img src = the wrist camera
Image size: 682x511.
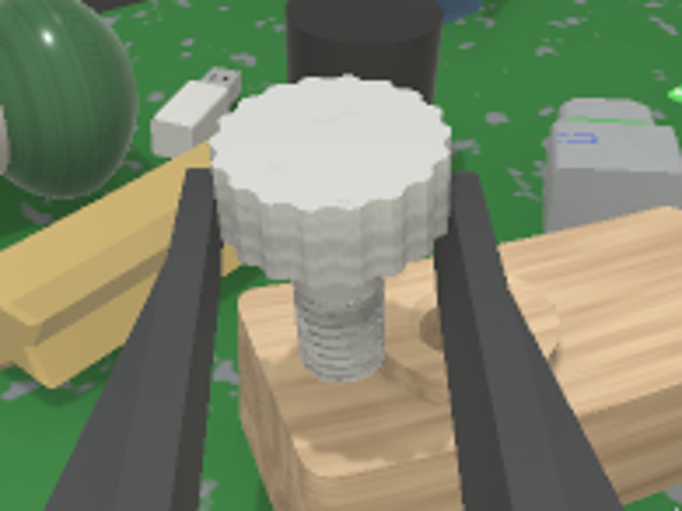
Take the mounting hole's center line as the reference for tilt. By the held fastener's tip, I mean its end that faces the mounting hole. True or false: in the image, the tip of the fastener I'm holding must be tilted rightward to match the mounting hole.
False

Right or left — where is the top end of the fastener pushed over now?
It is pushed over to the left.

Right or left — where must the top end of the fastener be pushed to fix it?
It must be pushed to the right.

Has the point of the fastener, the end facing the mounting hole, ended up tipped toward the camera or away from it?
Away from it

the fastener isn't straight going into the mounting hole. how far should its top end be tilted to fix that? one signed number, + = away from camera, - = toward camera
+5°

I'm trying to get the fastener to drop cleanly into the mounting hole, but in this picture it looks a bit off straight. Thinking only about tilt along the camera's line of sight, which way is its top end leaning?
Toward the camera

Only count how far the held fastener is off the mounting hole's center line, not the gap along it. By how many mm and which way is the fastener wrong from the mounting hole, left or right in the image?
17.0 mm left

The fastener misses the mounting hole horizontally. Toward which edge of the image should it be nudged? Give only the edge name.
right

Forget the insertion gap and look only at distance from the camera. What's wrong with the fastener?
Too close to the camera.
